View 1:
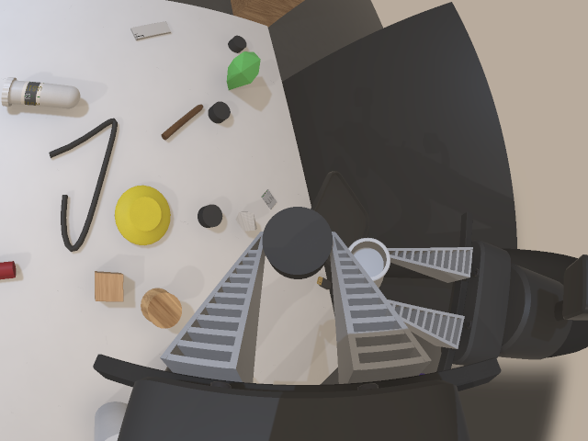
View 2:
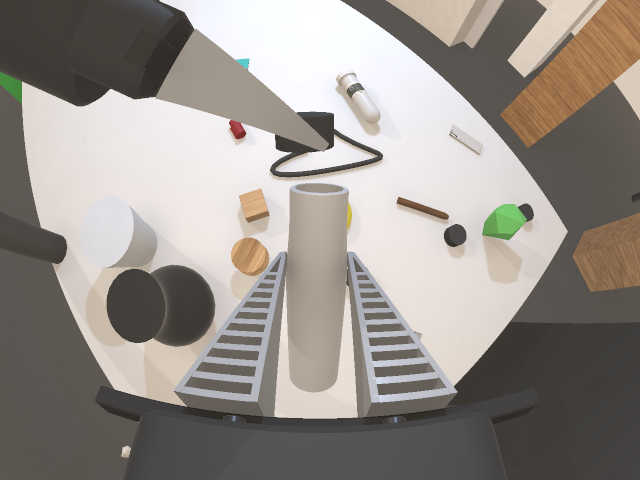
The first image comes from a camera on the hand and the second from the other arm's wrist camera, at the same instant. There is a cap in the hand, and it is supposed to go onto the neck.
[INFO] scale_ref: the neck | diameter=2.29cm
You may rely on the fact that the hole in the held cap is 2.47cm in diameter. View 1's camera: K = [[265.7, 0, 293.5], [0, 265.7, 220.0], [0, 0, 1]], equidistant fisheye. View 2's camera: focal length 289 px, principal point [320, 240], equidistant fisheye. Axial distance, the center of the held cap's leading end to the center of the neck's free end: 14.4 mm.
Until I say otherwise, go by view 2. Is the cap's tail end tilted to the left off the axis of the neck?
yes
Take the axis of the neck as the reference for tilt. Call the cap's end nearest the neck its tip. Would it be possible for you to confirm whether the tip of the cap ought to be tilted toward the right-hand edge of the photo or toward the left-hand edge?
It ought to be tilted toward the left-hand edge.
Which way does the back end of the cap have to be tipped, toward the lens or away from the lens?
Away from the lens
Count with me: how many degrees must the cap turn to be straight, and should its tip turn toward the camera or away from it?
9 degrees, toward the camera.
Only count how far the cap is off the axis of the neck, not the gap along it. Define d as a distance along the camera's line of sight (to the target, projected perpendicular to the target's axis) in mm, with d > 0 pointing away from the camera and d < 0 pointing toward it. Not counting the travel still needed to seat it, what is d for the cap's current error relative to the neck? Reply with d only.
32.4
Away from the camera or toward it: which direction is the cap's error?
Away from the camera.
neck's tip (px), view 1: [368, 258]
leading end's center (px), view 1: [297, 248]
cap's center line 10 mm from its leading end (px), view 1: [297, 243]
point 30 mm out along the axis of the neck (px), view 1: [375, 236]
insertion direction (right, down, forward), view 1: [0.16, 0.42, 0.89]
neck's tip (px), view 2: [319, 187]
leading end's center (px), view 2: [304, 146]
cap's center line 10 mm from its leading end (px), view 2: [304, 126]
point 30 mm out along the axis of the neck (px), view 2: [321, 109]
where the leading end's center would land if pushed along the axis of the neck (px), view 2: [304, 175]
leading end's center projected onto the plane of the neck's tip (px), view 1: [302, 257]
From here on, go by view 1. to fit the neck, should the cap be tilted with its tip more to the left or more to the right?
right
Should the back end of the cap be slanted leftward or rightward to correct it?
It should be slanted leftward.
